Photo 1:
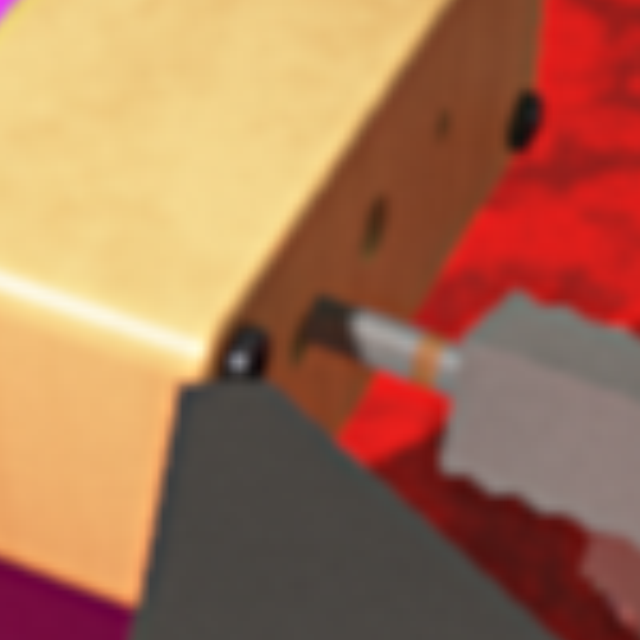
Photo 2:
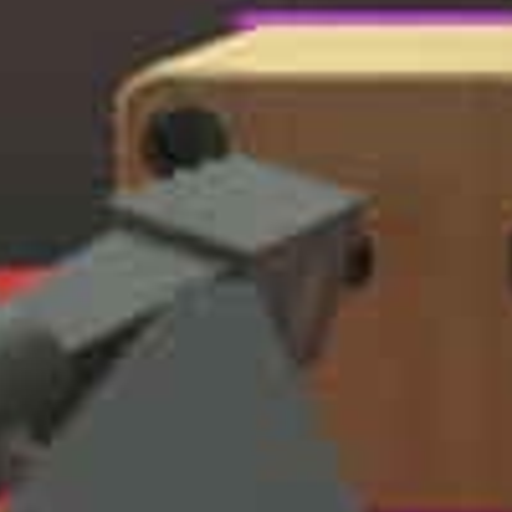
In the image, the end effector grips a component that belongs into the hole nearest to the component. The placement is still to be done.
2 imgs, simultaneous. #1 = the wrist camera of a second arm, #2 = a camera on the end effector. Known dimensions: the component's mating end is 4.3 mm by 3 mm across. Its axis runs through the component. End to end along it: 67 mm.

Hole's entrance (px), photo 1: (300, 340)
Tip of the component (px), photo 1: (314, 318)
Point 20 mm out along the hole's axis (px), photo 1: (531, 420)
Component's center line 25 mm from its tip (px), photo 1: (599, 425)
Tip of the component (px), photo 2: (344, 223)
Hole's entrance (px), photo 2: (349, 259)
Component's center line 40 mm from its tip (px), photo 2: (114, 341)
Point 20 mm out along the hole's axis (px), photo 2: (280, 328)
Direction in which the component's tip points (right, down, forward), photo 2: [0.17, -0.21, 0.96]
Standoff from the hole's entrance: 1.2 mm
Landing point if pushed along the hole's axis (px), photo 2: (348, 220)
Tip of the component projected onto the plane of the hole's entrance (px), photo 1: (301, 313)

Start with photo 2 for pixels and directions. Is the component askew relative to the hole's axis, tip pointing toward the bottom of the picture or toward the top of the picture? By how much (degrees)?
Down, 3°

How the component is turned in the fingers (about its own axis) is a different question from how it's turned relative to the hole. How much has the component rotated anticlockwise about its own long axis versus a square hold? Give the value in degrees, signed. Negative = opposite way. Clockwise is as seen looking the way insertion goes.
-17

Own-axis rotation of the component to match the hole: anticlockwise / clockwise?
Anticlockwise

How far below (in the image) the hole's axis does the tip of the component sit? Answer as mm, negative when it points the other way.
-3.0

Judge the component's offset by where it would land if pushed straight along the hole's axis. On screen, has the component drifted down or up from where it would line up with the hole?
Up

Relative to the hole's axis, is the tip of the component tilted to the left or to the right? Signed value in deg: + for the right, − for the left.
5

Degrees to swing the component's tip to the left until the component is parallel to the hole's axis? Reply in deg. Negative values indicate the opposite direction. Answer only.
5
